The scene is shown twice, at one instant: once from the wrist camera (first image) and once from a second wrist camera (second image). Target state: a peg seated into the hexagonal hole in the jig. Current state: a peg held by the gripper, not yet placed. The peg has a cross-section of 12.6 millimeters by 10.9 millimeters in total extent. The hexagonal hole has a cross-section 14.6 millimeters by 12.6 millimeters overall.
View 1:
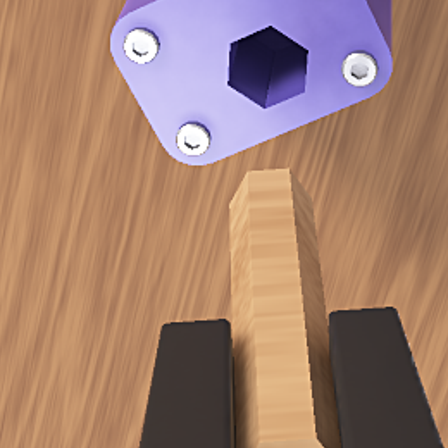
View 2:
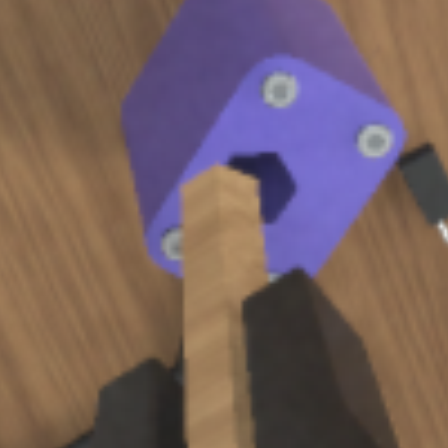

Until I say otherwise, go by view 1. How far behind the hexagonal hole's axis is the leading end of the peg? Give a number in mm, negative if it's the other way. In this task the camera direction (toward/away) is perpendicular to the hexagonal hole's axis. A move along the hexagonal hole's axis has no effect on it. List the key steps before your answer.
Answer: View 1: tip at [270, 201], hexagonal hole at [267, 67]
View 2: tip at [220, 202], hexagonal hole at [253, 189]
Let g be the gap along the axis, d the offset away from view 1's camera, and s the offset to the right in view 1
s ≈ 4.1 mm
In view 1 it looks 19.7 mm out along the axis: 0.38 g + 0.92 d - 0.02 s = 19.7
In view 2 it looks 0.1 mm out along the axis: 0.46 g - 0.88 d + 0.07 s = 0.1
Solving: g = 22.8 mm, d = 12.1 mm
Final answer: 12.1
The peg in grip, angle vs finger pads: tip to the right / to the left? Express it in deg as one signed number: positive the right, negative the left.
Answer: 0
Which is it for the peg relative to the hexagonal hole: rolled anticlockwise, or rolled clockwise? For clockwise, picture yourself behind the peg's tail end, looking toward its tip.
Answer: Clockwise
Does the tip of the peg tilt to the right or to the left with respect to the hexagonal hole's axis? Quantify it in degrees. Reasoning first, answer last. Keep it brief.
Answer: Tip at [270, 201]
50 mm back along its center line: [284, 398]
If it were straight, that would be at [240, 390]
The difference has a component of 44.8 px to the right
At about 8.23 px/mm, that's 44.8 / 8.23 = 5.4 mm
Its tail end leans asin(5.4 / 50) = 6° that way, so its tip points to the left
Final answer: Left, 6°
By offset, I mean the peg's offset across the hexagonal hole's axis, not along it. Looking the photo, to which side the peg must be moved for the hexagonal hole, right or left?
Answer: Left
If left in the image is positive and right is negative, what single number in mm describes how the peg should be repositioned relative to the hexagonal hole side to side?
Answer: +4.1 mm
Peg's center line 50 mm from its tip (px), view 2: [235, 412]
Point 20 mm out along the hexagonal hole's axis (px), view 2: [274, 248]
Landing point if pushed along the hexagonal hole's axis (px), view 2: [200, 137]
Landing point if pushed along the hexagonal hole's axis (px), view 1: [280, 139]
